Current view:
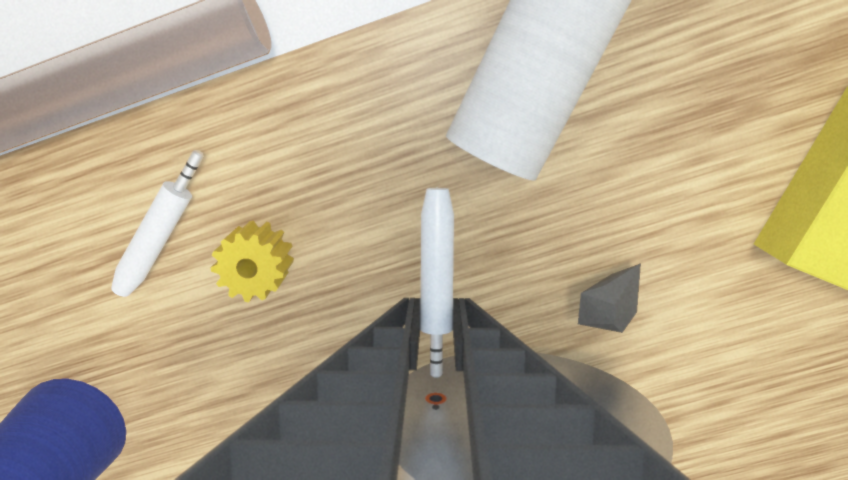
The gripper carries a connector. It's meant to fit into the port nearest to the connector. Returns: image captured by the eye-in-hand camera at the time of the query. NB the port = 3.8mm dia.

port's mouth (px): x=435, y=398
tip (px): x=436, y=375
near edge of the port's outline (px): x=435, y=402
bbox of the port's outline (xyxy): [429, 394, 442, 402]
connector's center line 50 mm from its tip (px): x=437, y=202
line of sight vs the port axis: 58 degrees
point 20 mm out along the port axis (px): x=436, y=334
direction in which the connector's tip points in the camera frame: [0.00, 0.98, 0.19]

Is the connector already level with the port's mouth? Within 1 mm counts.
no
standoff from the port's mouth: 5 mm
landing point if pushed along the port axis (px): x=436, y=390
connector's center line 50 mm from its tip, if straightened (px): x=437, y=206

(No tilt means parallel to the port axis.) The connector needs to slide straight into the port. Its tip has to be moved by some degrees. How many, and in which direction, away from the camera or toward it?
6 degrees, away from the camera.

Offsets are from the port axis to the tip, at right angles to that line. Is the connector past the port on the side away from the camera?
Yes

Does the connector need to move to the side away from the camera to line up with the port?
No
